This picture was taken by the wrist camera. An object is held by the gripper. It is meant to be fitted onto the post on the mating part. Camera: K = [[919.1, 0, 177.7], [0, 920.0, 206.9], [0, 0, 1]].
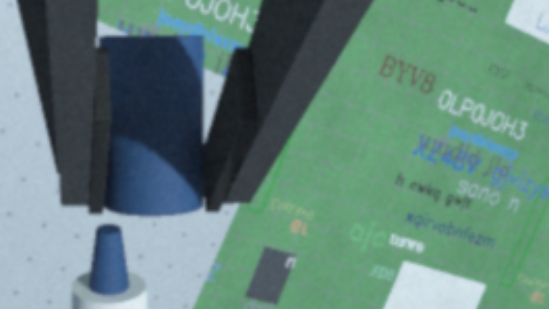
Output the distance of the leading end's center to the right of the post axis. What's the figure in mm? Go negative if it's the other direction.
7.5
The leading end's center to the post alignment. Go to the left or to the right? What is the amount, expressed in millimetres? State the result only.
Left, 7.5 mm
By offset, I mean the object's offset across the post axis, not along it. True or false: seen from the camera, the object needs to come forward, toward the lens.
True
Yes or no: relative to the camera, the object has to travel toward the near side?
Yes
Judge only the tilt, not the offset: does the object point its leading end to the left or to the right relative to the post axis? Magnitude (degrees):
Right, 1°
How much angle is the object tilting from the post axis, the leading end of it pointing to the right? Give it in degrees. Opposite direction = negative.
1
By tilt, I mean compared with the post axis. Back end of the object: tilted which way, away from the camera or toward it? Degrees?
Away from the camera, 11°
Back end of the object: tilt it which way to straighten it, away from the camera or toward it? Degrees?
Toward the camera, 11°
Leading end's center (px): (153, 206)
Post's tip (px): (108, 228)
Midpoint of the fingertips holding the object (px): (152, 183)
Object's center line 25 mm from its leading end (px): (151, 56)
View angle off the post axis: 66°
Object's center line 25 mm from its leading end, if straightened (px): (155, 60)
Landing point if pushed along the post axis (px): (153, 220)
